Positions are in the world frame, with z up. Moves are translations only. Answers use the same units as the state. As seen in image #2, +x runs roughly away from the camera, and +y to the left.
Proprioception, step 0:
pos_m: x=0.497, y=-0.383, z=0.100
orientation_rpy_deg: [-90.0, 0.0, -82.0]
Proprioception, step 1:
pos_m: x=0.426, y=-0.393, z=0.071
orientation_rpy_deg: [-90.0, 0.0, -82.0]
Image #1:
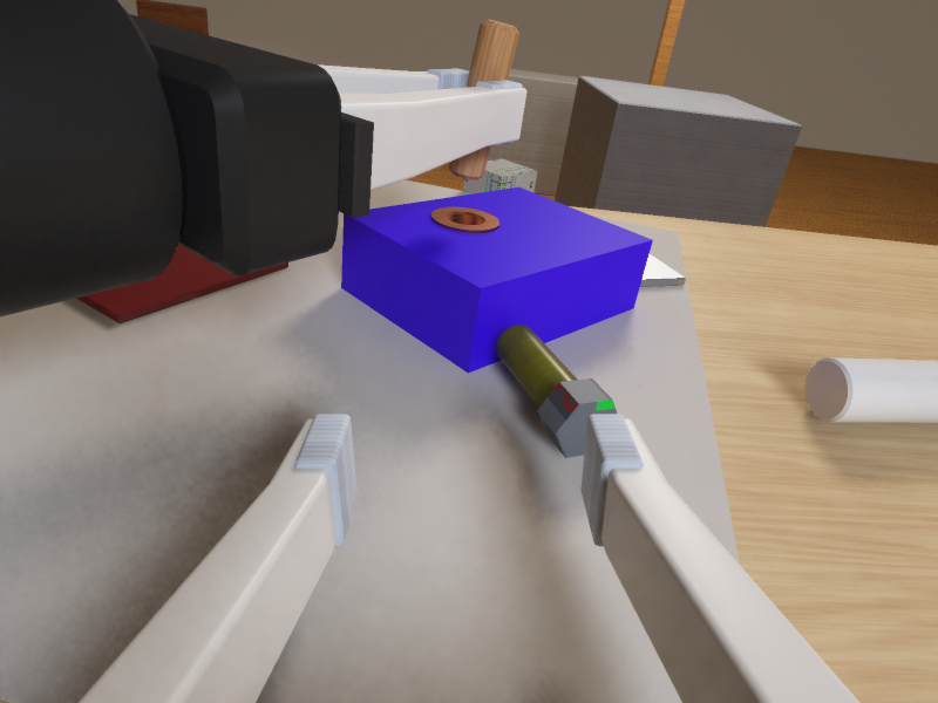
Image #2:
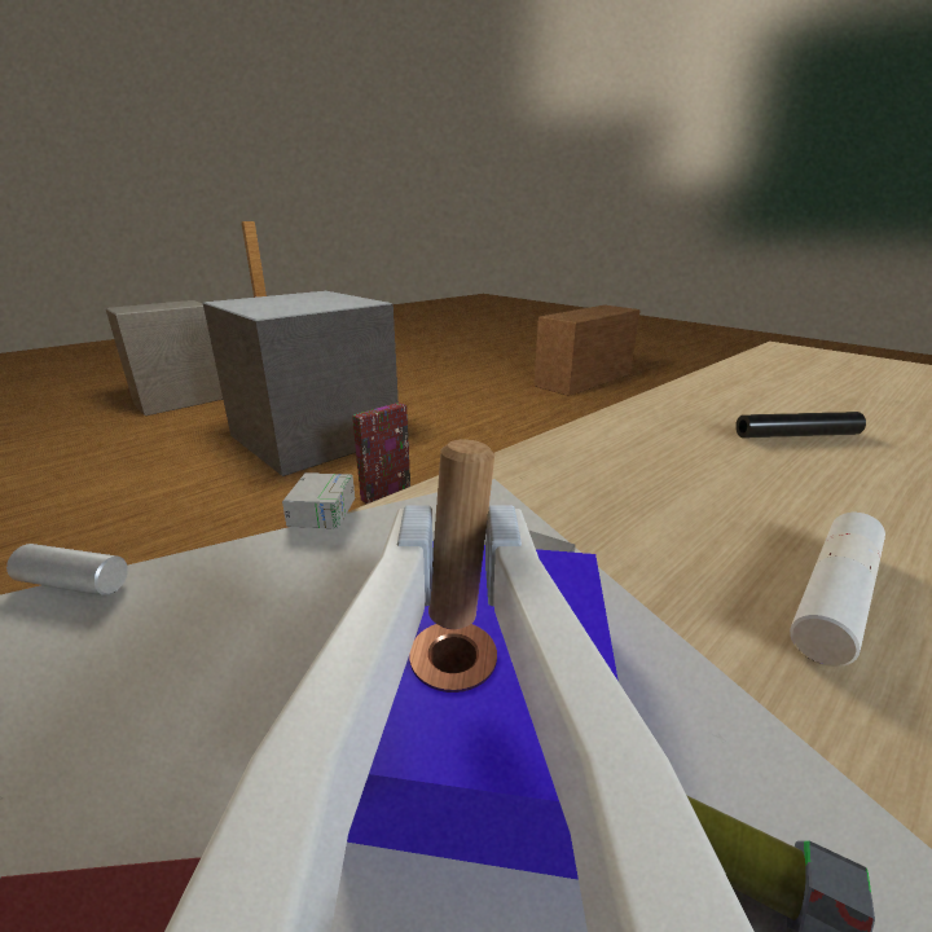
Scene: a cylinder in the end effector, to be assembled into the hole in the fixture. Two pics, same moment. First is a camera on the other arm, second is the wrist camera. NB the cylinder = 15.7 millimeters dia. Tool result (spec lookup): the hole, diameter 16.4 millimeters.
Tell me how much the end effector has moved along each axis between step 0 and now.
x=-0.071, y=-0.010, z=-0.029

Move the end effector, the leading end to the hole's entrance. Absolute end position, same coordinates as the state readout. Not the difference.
x=0.430, y=-0.393, z=0.051
